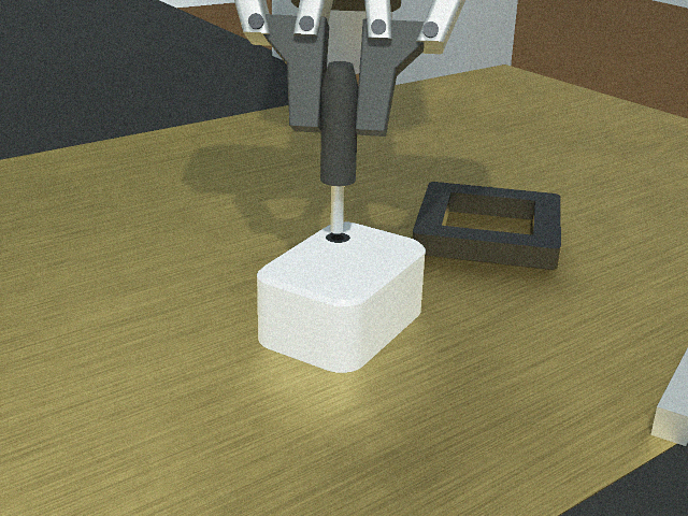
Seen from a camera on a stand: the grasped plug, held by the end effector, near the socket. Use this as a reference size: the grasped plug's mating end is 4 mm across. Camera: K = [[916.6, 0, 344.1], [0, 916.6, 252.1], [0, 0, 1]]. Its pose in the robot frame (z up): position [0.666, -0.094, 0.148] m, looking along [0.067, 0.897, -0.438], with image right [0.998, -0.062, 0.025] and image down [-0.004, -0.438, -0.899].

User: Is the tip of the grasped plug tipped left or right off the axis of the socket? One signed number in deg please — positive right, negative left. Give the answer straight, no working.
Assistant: 0

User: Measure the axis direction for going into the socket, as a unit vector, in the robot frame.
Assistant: [0.00, 0.00, -1.00]

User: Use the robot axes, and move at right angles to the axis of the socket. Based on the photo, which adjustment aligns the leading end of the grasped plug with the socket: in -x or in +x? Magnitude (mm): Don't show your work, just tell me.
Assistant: 0.6 mm +x

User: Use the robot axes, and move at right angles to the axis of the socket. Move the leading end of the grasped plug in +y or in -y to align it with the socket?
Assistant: +y

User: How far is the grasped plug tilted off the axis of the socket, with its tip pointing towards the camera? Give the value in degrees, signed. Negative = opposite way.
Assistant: 0

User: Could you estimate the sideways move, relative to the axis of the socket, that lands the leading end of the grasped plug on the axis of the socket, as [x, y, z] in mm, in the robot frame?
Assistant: [0.6, 2.6, 0.0]

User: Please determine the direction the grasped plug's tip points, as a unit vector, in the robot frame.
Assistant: [0.00, 0.00, -1.00]

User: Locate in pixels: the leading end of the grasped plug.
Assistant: (336, 232)

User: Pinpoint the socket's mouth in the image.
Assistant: (337, 237)

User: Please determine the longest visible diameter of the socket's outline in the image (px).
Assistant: 14

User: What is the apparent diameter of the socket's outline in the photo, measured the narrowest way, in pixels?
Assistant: 6

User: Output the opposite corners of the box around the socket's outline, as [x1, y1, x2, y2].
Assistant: [331, 234, 344, 240]

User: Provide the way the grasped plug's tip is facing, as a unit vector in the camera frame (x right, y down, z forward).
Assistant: [-0.03, 0.90, 0.44]

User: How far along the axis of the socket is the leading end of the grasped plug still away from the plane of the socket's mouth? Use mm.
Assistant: 3.0 mm

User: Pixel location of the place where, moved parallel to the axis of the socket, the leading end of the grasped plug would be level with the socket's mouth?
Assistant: (336, 241)

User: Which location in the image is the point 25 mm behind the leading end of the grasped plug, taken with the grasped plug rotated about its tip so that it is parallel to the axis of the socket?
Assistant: (338, 158)

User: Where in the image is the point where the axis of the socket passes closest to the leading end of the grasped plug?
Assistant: (338, 229)
